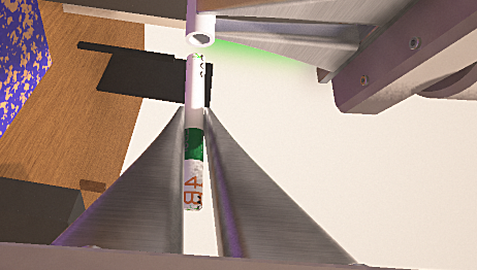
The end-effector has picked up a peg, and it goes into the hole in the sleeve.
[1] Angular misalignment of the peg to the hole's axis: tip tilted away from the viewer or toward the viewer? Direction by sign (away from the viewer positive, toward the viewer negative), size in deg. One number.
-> 4
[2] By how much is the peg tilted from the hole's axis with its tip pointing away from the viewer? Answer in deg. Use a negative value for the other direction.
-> 4
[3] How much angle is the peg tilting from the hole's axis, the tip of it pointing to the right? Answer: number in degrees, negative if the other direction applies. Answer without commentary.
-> -1
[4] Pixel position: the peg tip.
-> (195, 56)
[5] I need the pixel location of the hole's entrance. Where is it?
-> (199, 39)
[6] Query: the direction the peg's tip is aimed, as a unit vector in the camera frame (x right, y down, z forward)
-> [0.05, -0.89, 0.45]
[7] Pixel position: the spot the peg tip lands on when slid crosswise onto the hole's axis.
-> (199, 55)
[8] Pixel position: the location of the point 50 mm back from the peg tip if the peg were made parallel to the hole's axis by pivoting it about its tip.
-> (190, 173)
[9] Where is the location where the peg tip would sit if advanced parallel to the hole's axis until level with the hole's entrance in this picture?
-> (196, 40)
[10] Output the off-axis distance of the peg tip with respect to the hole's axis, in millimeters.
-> 1.7 mm
